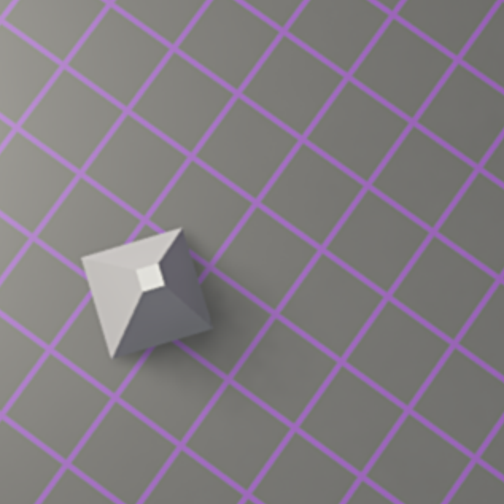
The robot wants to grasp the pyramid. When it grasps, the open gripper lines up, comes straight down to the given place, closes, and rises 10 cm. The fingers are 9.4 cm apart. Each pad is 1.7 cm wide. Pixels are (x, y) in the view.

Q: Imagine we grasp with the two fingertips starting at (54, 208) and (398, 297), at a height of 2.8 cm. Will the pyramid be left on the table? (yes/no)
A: yes
